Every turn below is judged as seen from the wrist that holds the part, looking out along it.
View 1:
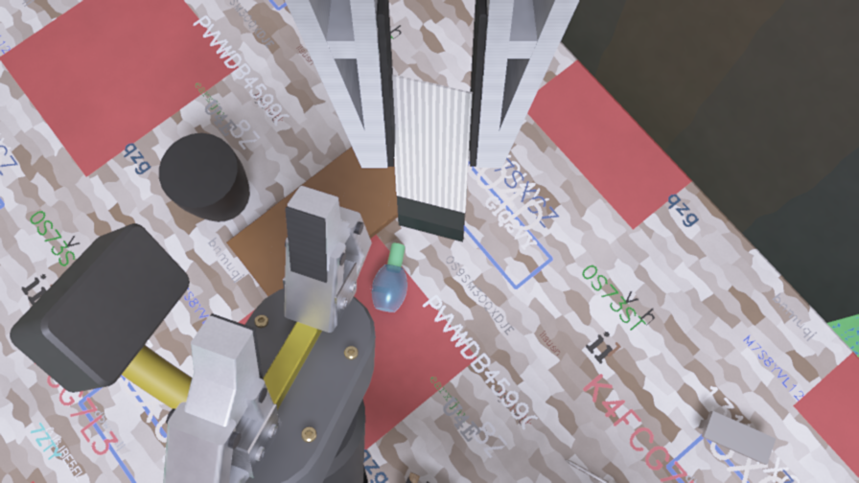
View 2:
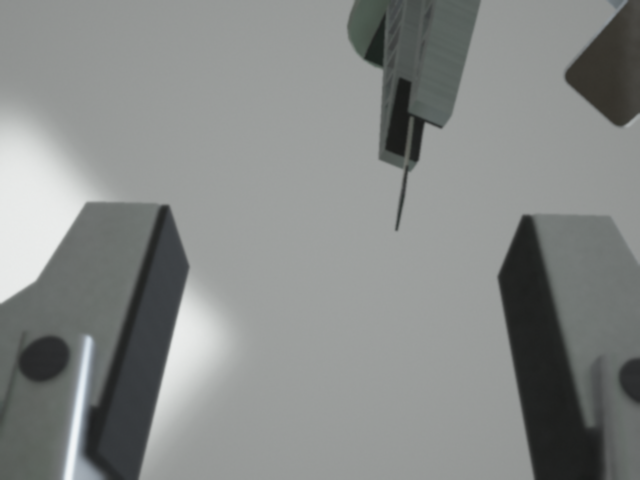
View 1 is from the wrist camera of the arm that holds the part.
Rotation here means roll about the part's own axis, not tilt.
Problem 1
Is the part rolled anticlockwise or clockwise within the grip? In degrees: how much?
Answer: clockwise, 18.0°
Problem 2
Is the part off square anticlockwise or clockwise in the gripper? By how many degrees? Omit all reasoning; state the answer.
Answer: clockwise, 18.0°
